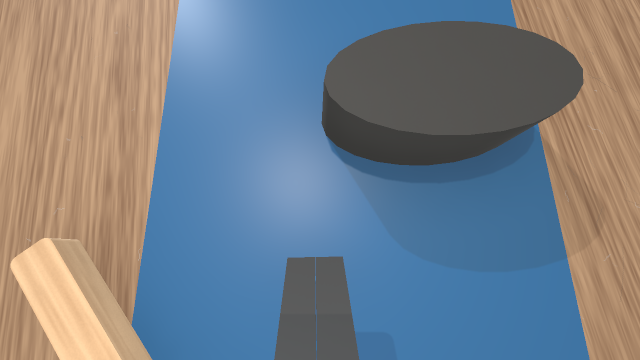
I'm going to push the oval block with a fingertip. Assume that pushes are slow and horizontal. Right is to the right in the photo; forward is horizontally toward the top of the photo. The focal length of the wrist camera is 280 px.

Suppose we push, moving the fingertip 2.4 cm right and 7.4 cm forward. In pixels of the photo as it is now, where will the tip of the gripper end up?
(372, 92)

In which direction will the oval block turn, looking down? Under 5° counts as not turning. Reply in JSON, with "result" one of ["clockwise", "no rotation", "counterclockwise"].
{"result": "clockwise"}
